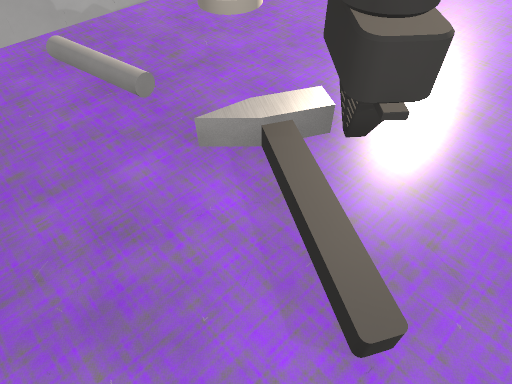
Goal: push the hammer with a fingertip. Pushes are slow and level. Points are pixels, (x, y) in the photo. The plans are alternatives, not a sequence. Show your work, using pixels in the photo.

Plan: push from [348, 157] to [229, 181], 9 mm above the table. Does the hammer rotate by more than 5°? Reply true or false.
Center of mass: [279, 125]
Looking along the push, its line passes 45 mm left of the center of mass.
Pushing on the left turns it clockwise.
Answer: true

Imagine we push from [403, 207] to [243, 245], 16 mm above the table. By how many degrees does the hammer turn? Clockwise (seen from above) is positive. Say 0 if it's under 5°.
Center of mass: [279, 125]
Looking along the push, its line passes 104 mm left of the center of mass.
Pushing on the left turns it clockwise.
Answer: 35
